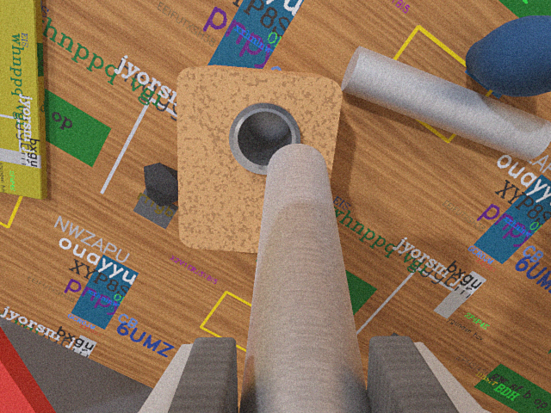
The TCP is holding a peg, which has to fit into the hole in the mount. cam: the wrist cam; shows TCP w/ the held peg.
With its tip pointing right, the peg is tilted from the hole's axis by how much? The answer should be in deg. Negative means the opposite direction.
1
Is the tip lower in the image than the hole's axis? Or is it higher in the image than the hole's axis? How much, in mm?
8.3 mm lower
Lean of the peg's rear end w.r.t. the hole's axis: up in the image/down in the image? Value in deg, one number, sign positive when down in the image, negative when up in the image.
11
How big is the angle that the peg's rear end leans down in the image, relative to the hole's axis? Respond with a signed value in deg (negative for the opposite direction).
11
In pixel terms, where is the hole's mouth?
[264, 140]
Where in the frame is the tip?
[297, 171]
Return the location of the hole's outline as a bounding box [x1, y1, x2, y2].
[237, 112, 292, 166]
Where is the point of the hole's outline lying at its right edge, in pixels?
[292, 140]
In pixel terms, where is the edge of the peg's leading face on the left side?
[267, 170]
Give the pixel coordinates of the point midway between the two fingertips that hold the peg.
[302, 397]
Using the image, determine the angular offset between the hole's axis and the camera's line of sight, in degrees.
12
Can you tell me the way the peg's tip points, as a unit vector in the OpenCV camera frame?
[0.04, -0.54, 0.84]
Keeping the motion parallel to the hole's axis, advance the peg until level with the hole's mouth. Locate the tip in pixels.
[295, 159]
